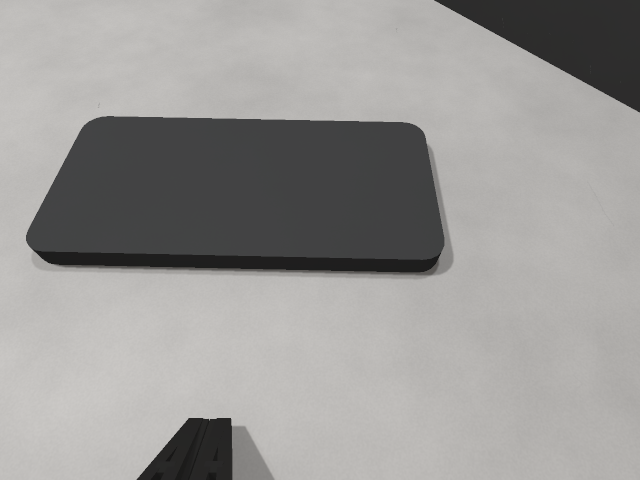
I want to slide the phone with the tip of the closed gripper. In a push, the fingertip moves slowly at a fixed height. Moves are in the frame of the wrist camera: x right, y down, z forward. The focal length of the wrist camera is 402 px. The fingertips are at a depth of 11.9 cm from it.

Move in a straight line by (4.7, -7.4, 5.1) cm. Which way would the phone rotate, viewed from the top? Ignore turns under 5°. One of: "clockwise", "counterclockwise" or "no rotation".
counterclockwise
